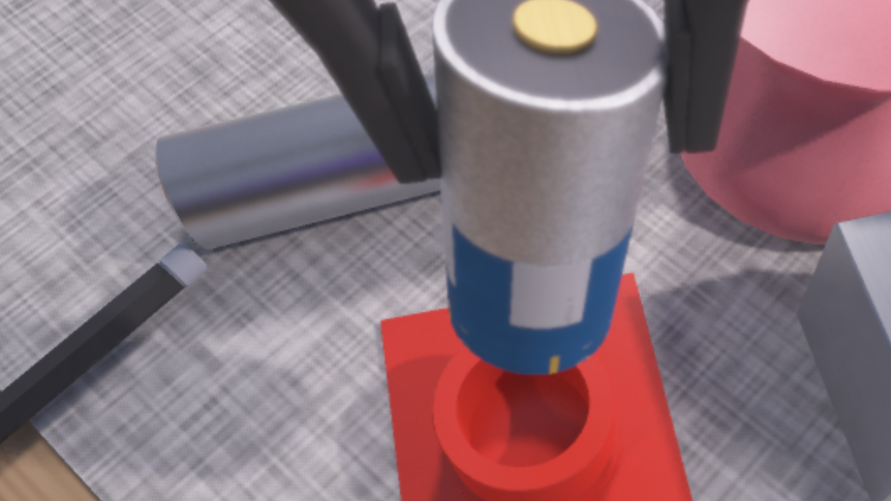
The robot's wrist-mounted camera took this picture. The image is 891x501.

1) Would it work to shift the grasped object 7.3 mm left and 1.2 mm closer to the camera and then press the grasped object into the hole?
No. Swing the grasped object's top 11 deg left and 7 deg closer to the camera, pivoting on its lower end. Then make that move, and slide it straight in.
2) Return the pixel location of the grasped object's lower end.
(531, 308)
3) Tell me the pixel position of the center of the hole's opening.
(523, 403)
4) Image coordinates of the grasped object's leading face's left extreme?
(449, 318)
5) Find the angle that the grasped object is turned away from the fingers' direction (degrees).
17 deg
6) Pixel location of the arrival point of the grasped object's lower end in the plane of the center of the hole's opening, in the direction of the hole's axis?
(550, 391)
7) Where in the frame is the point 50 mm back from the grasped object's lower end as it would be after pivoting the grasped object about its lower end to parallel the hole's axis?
(493, 138)
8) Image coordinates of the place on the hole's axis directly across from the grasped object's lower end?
(497, 322)
